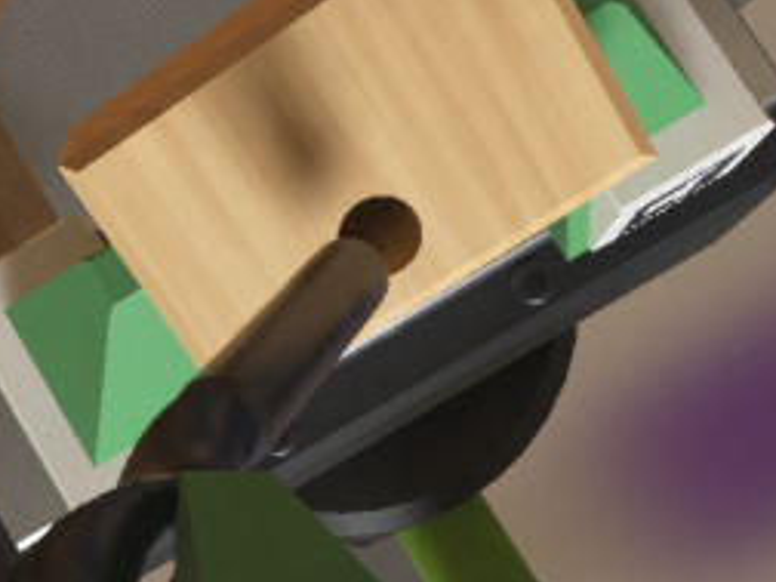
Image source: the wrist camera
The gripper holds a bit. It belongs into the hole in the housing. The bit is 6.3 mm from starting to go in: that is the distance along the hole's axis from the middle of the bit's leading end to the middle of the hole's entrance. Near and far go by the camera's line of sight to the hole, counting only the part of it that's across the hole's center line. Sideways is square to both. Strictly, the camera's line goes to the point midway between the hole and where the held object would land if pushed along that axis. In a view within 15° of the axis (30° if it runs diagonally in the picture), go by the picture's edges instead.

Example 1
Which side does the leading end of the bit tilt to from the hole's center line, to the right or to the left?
right

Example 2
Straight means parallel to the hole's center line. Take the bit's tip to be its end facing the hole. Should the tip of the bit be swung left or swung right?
It should be swung left.

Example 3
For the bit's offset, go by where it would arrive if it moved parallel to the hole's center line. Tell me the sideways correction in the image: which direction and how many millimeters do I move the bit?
Right, 3.4 mm

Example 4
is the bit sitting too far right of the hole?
no
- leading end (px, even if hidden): x=349, y=276
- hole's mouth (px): x=379, y=237
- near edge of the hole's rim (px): x=360, y=200
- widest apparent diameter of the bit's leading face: 67 px
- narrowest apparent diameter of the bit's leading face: 63 px
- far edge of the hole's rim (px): x=398, y=272
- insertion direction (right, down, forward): [0.06, -0.39, 0.92]
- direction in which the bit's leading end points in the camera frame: [0.42, -0.42, 0.81]
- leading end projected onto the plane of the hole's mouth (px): x=340, y=256
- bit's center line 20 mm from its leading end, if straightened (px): x=387, y=356
